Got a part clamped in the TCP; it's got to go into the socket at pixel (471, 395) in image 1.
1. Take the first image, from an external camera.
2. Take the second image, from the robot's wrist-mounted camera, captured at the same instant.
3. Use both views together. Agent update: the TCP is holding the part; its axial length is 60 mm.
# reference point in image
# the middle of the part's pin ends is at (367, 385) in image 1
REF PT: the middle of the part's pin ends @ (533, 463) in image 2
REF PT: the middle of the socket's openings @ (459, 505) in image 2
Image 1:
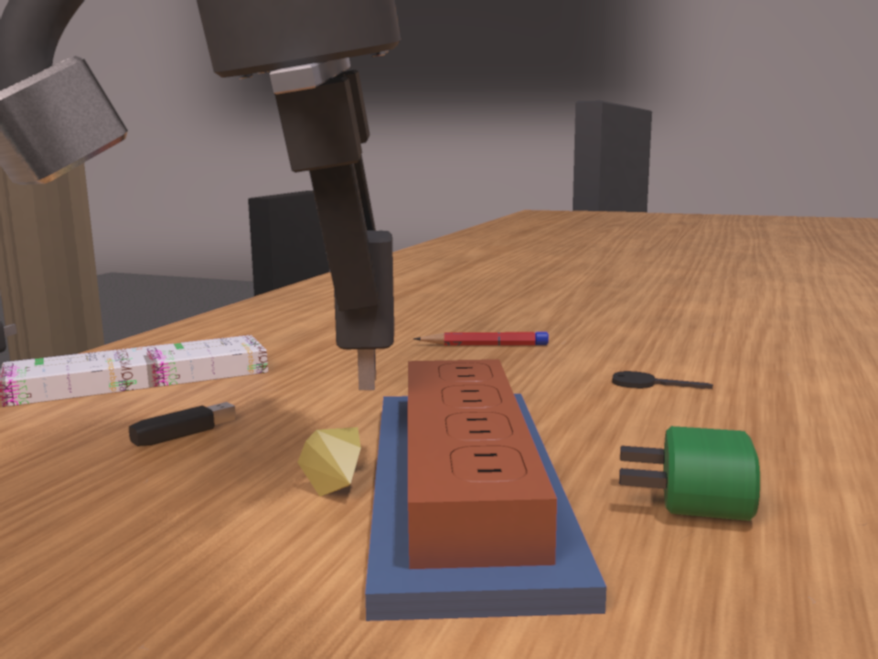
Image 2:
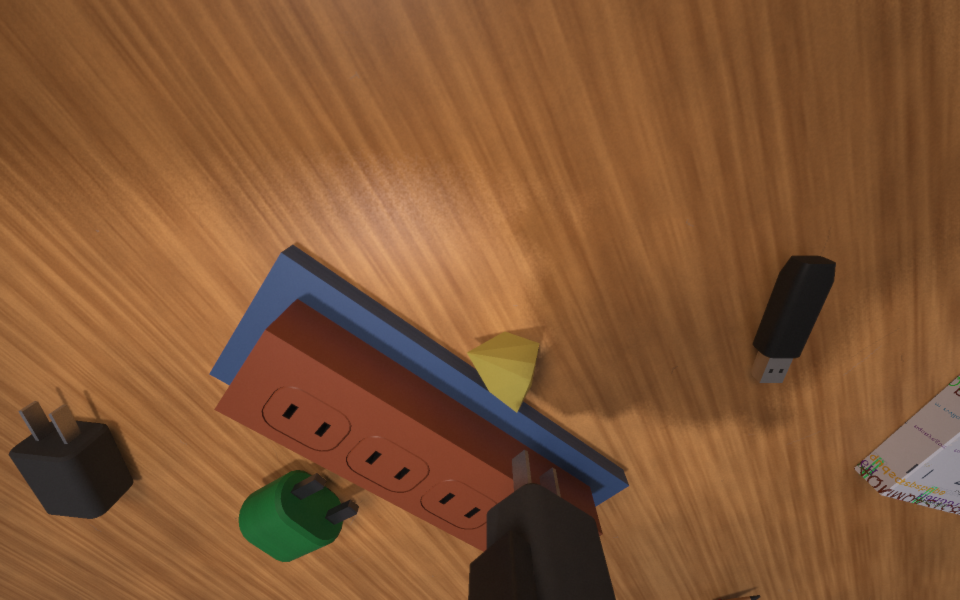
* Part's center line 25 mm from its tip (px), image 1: (365, 323)
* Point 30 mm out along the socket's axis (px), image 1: (471, 323)
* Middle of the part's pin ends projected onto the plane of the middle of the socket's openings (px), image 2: (532, 450)
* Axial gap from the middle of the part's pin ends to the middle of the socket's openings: 5 mm
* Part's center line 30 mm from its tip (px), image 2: (545, 559)

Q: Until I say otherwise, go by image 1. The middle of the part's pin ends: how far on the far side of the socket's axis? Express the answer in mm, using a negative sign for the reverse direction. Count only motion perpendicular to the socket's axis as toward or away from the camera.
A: 0
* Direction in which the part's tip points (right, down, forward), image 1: [0.01, 0.97, 0.23]
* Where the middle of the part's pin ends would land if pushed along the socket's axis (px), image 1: (368, 398)
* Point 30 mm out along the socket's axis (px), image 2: (453, 594)
